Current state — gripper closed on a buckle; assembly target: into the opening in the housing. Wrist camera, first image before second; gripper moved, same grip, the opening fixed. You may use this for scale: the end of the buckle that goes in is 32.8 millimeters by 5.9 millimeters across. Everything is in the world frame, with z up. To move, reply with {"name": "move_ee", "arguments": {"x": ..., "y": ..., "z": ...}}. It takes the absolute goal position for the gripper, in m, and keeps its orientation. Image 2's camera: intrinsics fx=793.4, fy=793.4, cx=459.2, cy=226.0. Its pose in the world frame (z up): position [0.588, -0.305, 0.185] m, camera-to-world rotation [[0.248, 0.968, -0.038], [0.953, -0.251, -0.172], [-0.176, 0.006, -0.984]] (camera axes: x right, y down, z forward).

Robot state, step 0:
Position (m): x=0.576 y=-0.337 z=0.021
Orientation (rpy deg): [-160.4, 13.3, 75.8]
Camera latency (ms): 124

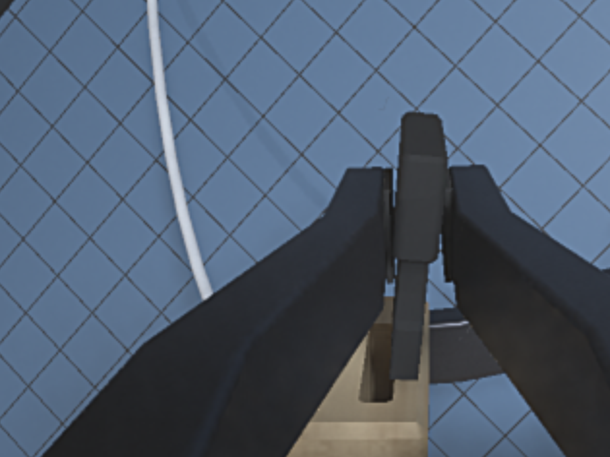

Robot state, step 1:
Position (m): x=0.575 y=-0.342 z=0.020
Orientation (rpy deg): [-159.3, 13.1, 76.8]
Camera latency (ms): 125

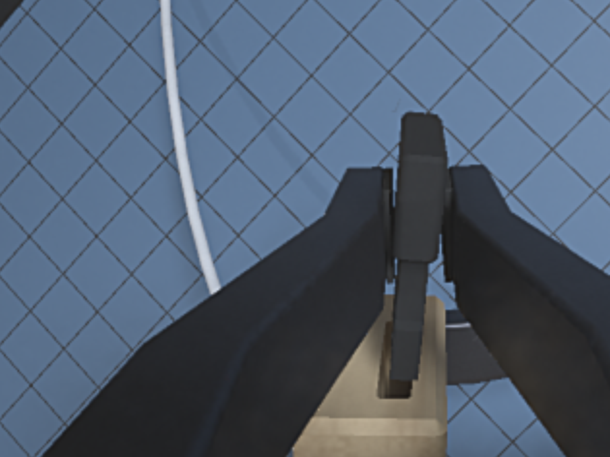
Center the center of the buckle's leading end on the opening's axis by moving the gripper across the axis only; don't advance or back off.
{"name": "move_ee", "arguments": {"x": 0.574, "y": -0.344, "z": 0.019}}
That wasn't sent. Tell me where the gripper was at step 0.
x=0.576 y=-0.337 z=0.021
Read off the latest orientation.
[-159.3, 13.1, 76.8]
